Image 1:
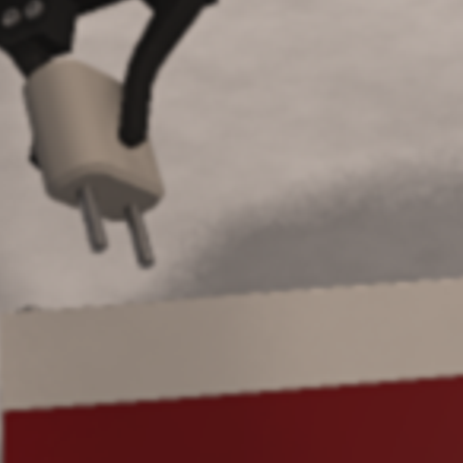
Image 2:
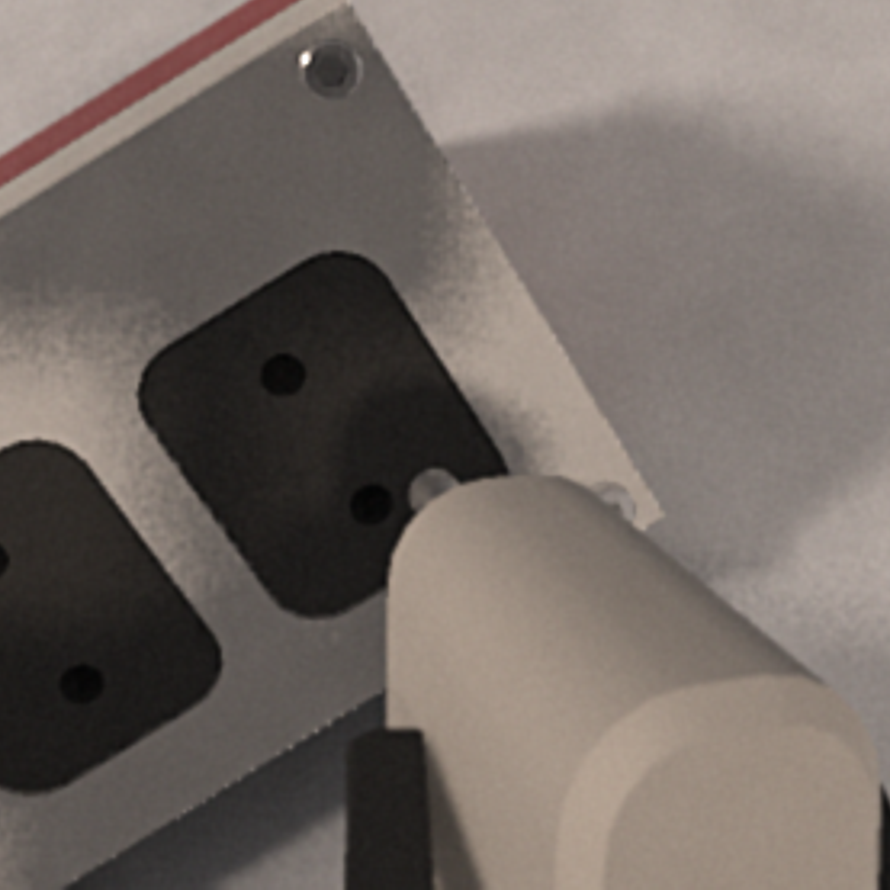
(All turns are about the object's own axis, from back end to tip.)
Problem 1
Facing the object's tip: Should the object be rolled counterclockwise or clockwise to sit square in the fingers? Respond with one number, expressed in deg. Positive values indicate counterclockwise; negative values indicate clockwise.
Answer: 0

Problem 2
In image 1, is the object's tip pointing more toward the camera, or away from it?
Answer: toward
